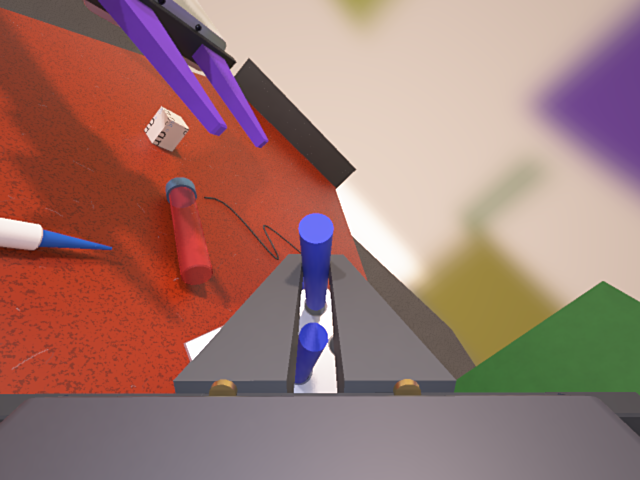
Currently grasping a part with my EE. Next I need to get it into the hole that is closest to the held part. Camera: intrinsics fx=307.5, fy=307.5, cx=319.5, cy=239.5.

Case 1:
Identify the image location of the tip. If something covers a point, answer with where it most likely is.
(315, 300)

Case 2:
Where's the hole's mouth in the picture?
(315, 304)

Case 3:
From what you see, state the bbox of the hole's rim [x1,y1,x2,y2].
[305, 295, 326, 314]

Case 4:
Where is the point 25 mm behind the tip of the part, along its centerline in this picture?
(315, 285)

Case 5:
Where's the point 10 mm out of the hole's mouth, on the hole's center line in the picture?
(318, 296)

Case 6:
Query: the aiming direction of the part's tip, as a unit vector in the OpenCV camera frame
[-0.01, 0.47, 0.88]

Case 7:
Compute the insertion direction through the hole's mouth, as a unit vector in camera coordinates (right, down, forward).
[-0.19, 0.62, 0.76]

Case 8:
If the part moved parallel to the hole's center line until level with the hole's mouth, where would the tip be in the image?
(314, 304)

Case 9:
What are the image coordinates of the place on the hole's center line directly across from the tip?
(317, 300)

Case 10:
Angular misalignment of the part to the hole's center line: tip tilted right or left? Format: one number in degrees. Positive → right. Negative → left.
6

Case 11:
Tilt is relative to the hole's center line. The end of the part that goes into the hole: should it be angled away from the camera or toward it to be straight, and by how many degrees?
Toward the camera, 13°

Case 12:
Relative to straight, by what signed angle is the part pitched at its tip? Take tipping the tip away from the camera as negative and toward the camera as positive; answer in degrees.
-13°
